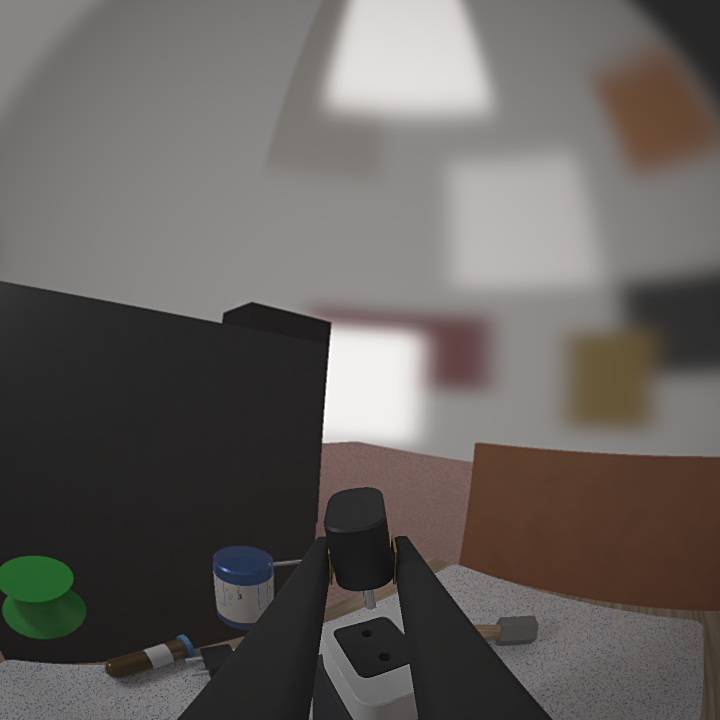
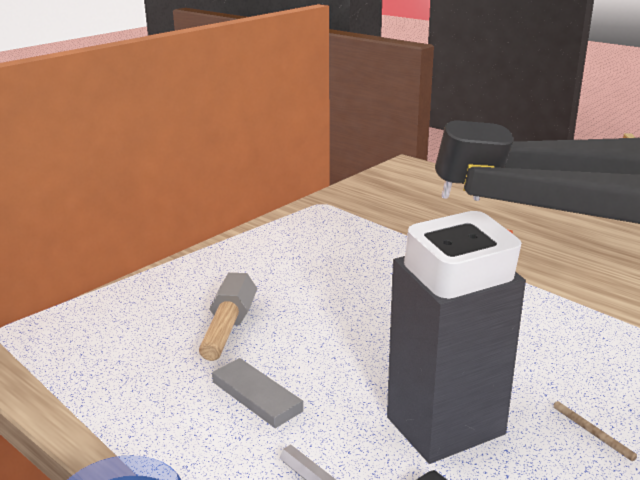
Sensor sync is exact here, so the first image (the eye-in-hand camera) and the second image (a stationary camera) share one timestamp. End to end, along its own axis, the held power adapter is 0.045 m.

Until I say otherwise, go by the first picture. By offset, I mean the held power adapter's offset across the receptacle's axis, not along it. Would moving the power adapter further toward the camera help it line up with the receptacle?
Yes
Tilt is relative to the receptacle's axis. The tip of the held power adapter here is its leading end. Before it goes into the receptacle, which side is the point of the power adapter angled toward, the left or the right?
It's angled toward the right.
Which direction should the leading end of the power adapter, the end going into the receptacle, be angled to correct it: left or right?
left
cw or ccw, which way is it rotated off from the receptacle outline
cw
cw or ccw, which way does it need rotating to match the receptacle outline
ccw
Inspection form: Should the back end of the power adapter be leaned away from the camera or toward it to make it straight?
The back end should be leaned 4° away from the camera.
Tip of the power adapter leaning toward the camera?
No
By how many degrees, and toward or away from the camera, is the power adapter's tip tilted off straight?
4 degrees, away from the camera.
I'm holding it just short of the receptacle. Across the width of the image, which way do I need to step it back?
To the right.
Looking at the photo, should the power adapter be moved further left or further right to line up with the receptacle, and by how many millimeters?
Further right, 2 mm
